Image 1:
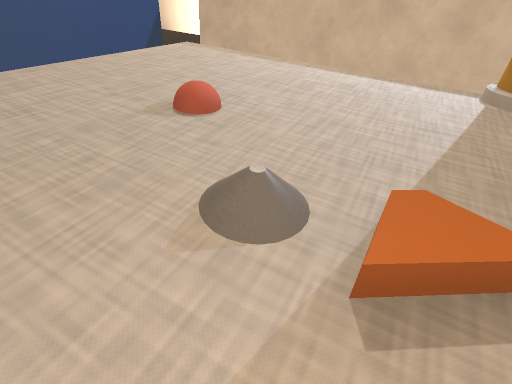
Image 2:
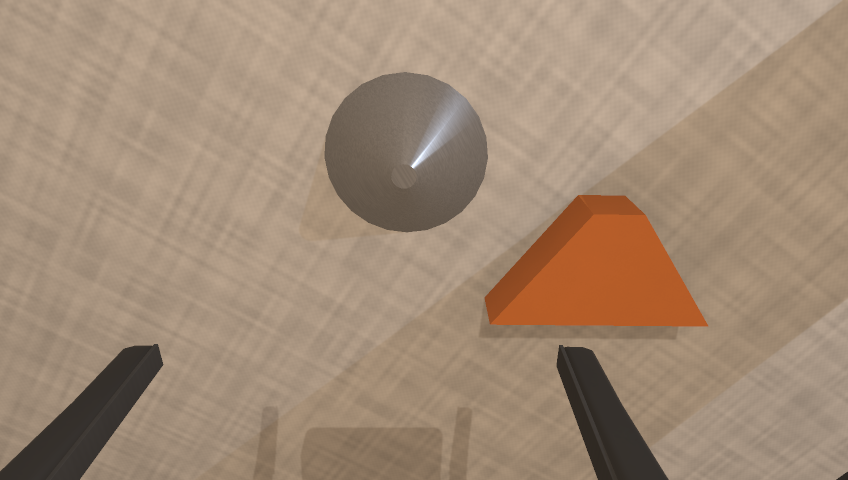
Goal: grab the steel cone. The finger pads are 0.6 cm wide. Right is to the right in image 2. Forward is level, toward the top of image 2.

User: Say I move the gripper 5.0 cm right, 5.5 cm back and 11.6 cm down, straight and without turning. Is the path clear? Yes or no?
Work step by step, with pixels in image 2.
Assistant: Path of the gripper's tip: [359, 354] to [498, 296]
Height above the table: 12.9 cm to 1.3 cm
After 12.4 cm, a finger hits the trapezoidal plastic block at [592, 294].
Answer: No

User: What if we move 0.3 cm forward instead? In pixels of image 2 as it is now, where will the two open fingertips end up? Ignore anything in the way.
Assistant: [158, 344] and [558, 346]

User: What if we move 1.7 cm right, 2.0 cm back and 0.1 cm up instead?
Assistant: [246, 426] and [619, 427]
